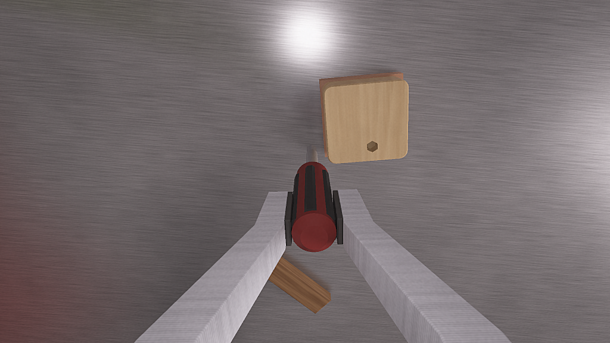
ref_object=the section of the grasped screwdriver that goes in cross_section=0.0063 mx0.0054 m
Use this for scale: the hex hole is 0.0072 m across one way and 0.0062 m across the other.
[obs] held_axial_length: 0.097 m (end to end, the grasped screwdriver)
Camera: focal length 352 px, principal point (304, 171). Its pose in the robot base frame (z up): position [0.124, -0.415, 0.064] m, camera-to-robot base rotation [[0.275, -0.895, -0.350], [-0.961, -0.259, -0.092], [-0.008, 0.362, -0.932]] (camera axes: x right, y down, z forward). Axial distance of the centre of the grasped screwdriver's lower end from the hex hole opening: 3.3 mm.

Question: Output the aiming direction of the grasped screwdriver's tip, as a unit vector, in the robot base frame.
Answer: [0.00, 0.00, -1.00]
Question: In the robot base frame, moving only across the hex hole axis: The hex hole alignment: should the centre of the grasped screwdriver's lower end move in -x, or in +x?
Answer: +x
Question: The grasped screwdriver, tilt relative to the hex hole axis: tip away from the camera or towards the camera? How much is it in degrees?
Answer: 0°
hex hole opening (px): (372, 146)
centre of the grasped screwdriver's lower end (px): (311, 149)
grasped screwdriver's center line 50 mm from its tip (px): (312, 182)
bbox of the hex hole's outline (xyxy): [367, 141, 377, 152]
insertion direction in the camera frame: [0.01, -0.36, 0.93]
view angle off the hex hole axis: 20°
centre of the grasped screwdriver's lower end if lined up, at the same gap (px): (373, 148)
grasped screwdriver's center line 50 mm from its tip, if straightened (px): (312, 182)
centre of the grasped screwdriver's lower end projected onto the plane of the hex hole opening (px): (311, 147)
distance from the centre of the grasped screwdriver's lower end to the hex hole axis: 36 mm
